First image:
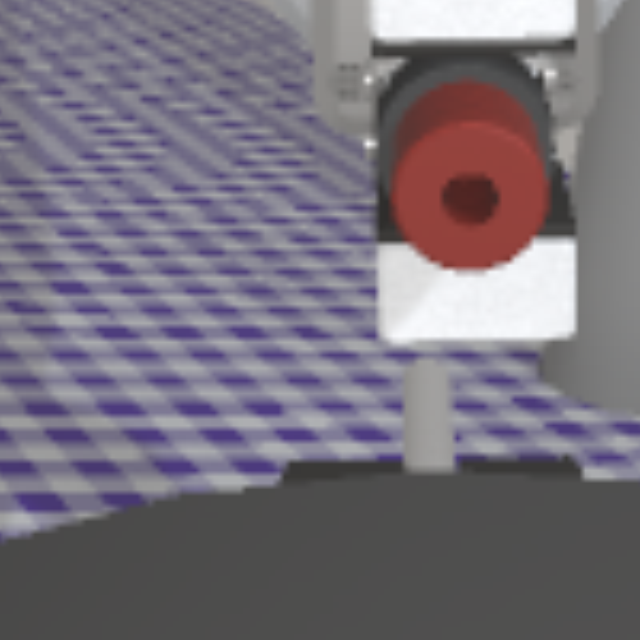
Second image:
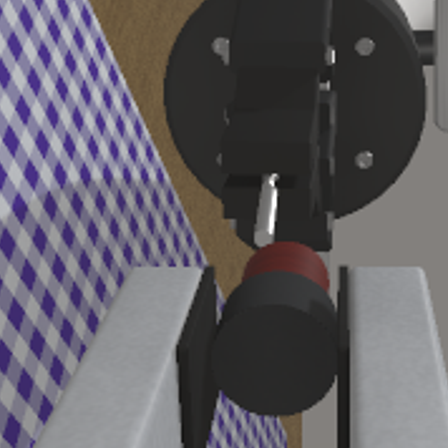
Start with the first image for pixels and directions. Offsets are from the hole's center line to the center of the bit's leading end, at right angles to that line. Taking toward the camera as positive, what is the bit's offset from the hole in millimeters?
-5.6 mm
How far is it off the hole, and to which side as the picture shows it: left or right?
4.3 mm to the left
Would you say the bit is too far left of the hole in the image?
Yes
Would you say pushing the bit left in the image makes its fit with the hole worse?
Yes
